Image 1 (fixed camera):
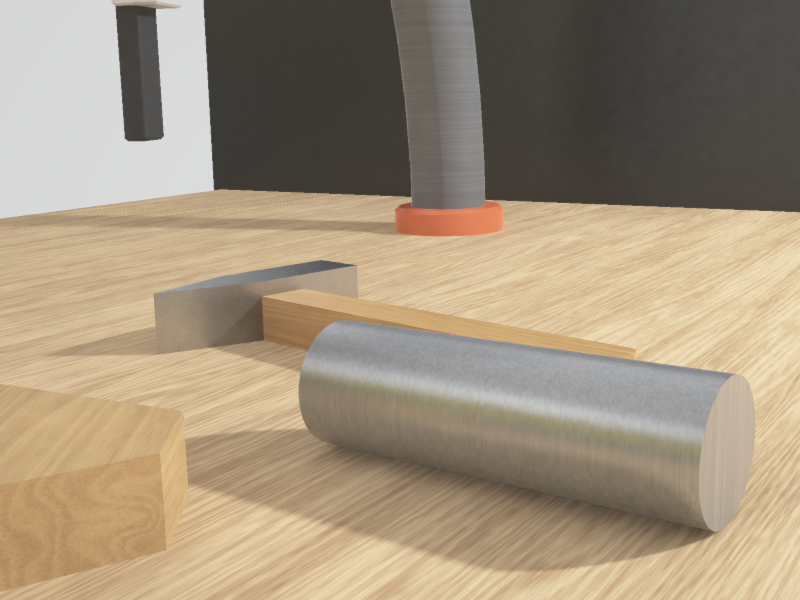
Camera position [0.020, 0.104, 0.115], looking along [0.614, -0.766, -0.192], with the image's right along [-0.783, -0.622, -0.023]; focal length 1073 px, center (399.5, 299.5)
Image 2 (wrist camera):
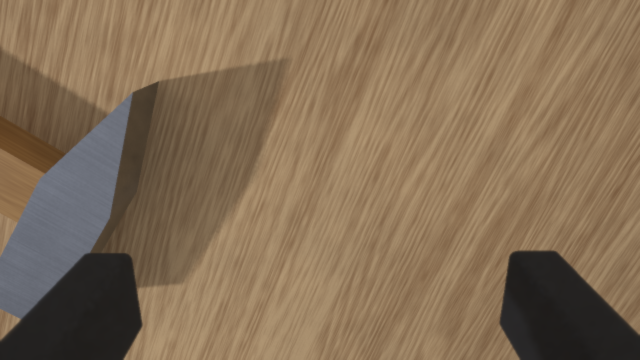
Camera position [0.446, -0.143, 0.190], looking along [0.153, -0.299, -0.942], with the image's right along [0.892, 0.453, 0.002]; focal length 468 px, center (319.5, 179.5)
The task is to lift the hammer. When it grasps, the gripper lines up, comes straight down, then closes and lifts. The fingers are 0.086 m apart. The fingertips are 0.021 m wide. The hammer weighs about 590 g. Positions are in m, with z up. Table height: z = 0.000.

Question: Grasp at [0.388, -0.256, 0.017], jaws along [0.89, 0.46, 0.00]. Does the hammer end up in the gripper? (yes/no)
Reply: yes
